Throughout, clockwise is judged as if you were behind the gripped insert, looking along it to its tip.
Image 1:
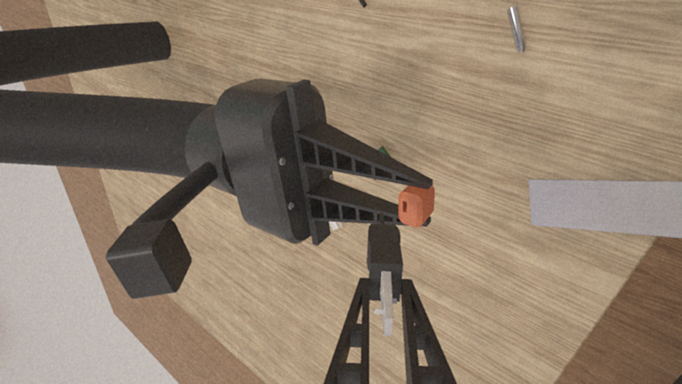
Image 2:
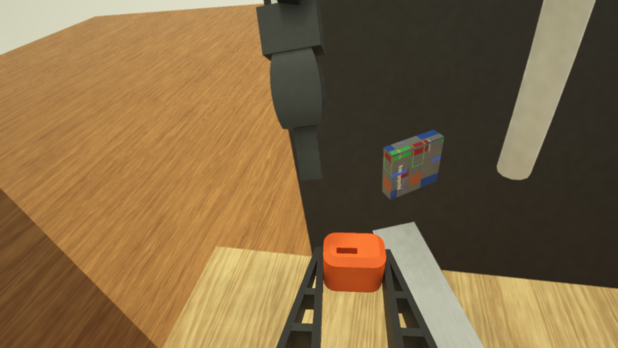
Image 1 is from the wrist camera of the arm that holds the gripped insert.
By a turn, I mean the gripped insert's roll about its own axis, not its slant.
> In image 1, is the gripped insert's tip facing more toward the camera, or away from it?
Away
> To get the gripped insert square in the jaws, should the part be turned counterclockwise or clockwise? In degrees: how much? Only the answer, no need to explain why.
Counterclockwise, 1.3°
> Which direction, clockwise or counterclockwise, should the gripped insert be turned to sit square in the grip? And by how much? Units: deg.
Counterclockwise, 1.3°
